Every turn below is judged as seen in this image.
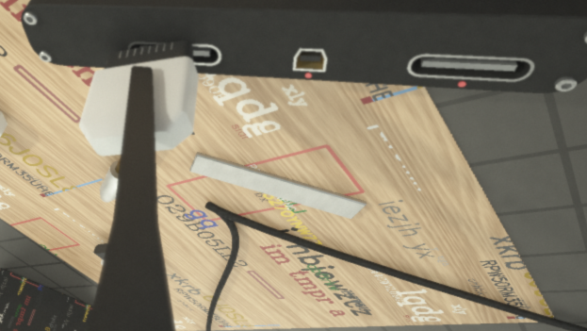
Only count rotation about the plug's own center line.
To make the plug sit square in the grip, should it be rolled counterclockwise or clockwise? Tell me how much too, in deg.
24 degrees clockwise
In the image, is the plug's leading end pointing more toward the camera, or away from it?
away
